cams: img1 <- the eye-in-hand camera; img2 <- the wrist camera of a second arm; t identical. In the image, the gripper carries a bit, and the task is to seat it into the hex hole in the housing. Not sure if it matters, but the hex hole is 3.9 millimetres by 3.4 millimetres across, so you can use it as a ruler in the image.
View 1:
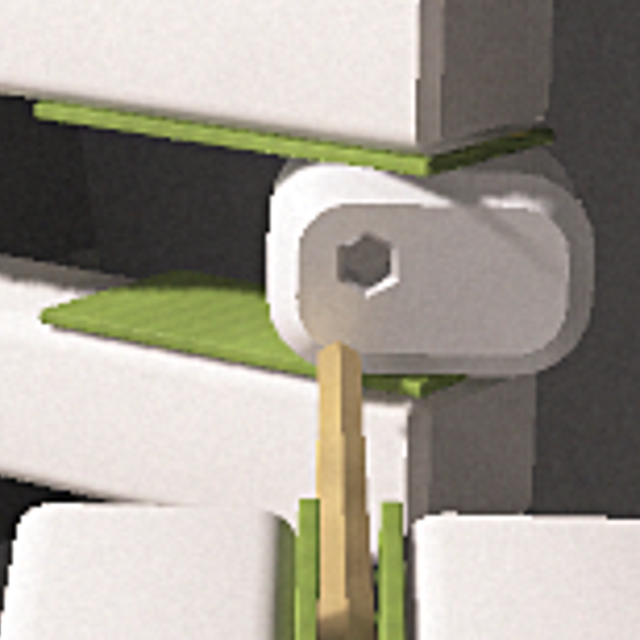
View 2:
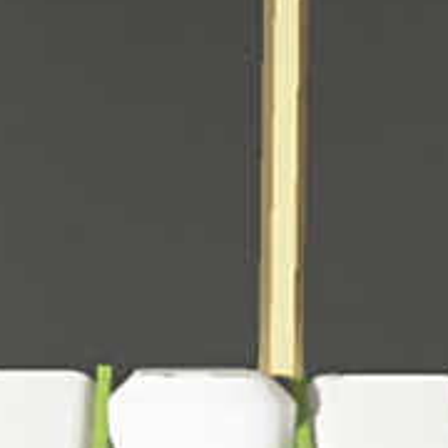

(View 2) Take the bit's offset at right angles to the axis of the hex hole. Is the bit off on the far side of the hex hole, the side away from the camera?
No
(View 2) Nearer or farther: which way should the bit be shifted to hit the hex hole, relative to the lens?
Farther
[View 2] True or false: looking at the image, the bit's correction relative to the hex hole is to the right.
False
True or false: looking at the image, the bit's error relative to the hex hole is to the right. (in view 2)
True
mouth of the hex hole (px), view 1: (367, 263)
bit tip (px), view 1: (338, 363)
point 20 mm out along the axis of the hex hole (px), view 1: (372, 335)
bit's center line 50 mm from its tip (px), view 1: (344, 611)
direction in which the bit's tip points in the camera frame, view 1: [-0.07, -0.32, 0.94]
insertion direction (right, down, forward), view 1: [-0.07, -0.32, 0.94]
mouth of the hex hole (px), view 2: (189, 375)
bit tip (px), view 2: (280, 375)
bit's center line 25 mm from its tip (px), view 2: (285, 57)
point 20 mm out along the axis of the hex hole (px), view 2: (192, 124)
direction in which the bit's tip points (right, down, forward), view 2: [-0.01, 1.00, 0.05]
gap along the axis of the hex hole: 0.2 mm
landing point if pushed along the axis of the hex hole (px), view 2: (280, 377)
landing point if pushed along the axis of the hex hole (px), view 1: (338, 362)
